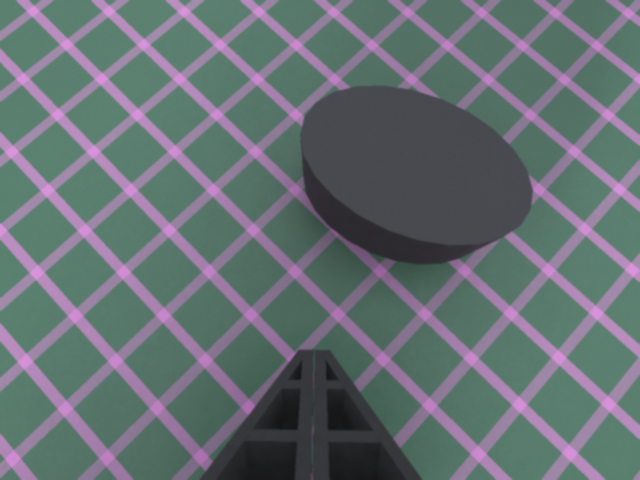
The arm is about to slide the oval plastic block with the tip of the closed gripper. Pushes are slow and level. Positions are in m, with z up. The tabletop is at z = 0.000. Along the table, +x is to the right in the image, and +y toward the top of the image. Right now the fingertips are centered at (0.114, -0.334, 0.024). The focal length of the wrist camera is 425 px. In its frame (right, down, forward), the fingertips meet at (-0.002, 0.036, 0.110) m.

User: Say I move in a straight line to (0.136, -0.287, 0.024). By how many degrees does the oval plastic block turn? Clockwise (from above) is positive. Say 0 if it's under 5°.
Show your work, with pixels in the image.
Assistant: The push goes from (313, 377) to (392, 202).
In the image, it goes mostly up.
The center of mass is at (402, 183). Projected to the push's height, it's at (407, 175).
The push's line passes through the center of mass.
Pushing up, through the center of mass, slides it with almost no turn.
Answer: 0
